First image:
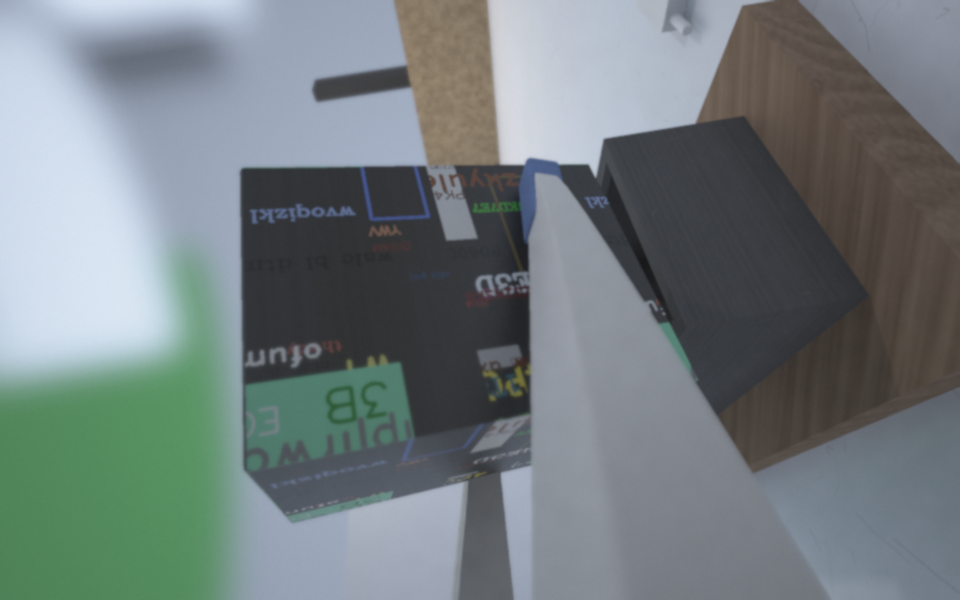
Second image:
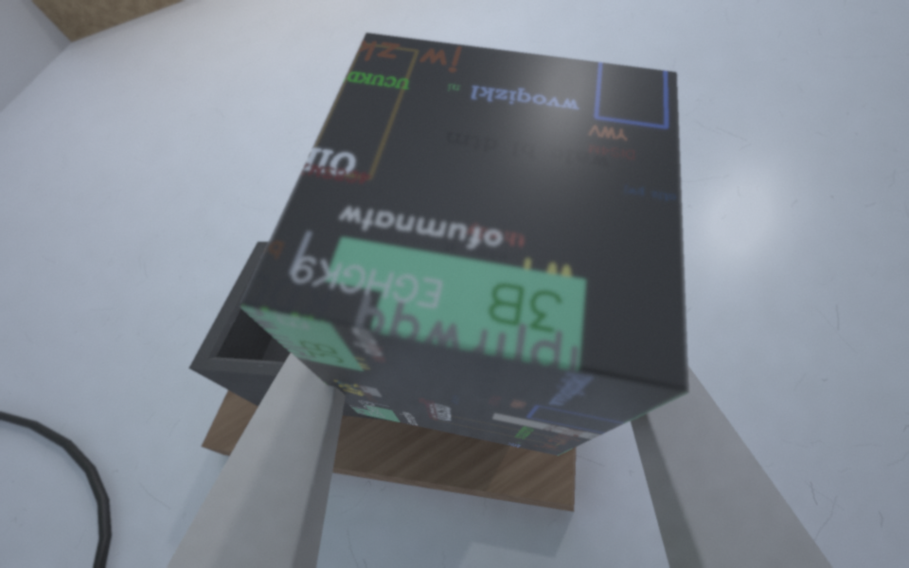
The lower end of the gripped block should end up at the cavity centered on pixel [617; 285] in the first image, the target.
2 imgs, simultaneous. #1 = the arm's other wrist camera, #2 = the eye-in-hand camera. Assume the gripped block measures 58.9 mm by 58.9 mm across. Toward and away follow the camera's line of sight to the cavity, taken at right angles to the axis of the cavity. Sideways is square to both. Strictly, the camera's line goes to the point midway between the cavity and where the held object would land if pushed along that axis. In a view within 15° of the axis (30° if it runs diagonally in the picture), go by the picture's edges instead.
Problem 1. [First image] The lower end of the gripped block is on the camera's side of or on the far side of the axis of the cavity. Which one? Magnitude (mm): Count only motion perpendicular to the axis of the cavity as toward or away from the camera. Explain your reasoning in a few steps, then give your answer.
The first image: leading end at [584, 320], cavity at [617, 285]
The second image: leading end at [474, 339], cavity at [420, 302]
Let g be the gap along the axis, d the offset away from the first image's camera, and s the offset downward in the first image
s ≈ 9.0 mm
In the first image it looks 10.2 mm out along the axis: 0.95 g + 0.3 d - 0.01 s = 10.2
In the second image it looks -19.2 mm out along the axis: 0.62 g + 0.73 d - 0.29 s = -19.2
Solving: g = 24.6 mm, d = -43.6 mm
Final answer: 43.6 mm to the camera's side
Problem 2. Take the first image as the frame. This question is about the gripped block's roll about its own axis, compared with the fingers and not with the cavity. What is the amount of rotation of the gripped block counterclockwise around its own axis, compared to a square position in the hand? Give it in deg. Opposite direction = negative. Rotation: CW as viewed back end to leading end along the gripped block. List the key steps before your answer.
Across its leading end, its midline runs from [550, 236] to [627, 424]
Square in the fingers, that would run from [543, 250] to [638, 414]
So it's rolled about 12° clockwise
Final answer: -12
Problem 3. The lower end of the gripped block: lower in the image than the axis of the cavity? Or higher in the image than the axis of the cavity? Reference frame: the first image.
lower
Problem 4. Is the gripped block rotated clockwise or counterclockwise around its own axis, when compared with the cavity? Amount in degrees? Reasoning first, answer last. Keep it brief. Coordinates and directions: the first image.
Across its leading end, its midline runs from [550, 236] to [627, 424]
Matched to the cavity, that would run from [548, 238] to [628, 423]
So it's rolled about 2° clockwise
Final answer: 2 degrees clockwise
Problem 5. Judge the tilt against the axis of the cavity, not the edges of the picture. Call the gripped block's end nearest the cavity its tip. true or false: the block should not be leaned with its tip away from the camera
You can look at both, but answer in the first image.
true
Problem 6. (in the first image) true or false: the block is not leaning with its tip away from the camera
false
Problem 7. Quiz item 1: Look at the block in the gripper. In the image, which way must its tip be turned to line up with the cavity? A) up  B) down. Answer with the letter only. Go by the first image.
A
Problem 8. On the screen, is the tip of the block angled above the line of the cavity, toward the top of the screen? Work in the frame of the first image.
No
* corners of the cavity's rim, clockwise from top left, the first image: [607, 170], [668, 317], [626, 388], [585, 266]
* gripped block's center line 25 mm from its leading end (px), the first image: [500, 332]
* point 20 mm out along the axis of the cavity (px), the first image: [564, 294]
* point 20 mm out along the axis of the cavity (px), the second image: [402, 275]
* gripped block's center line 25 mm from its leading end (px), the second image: [477, 308]
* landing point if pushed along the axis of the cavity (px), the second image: [490, 371]
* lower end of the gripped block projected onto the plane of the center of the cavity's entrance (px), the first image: [672, 305]
